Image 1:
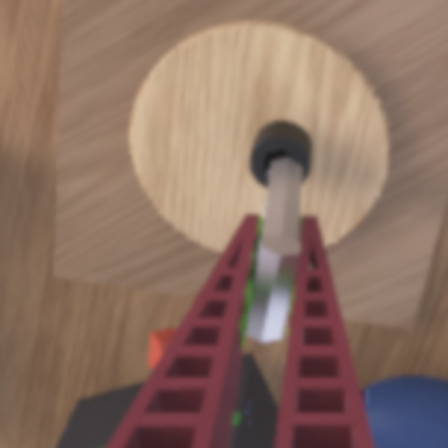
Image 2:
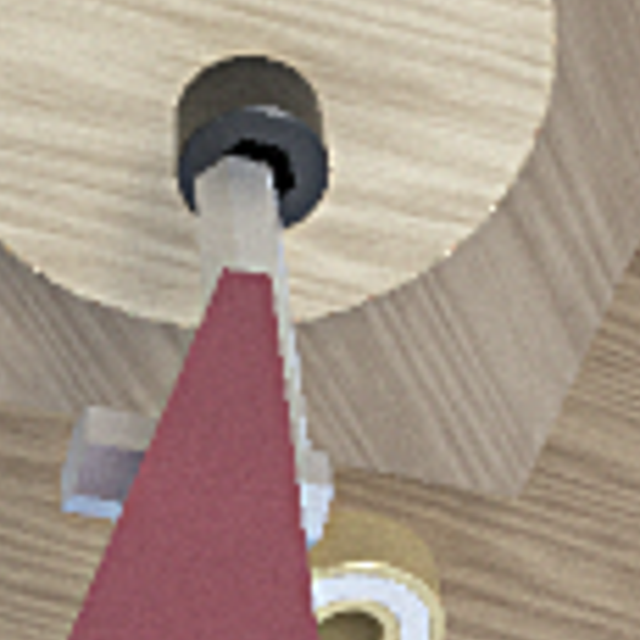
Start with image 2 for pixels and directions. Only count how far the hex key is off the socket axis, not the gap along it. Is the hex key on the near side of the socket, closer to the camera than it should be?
No

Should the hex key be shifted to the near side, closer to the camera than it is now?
Yes

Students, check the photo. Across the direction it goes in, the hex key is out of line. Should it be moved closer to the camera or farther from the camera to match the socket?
Closer

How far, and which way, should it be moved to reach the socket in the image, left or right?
2.1 mm right
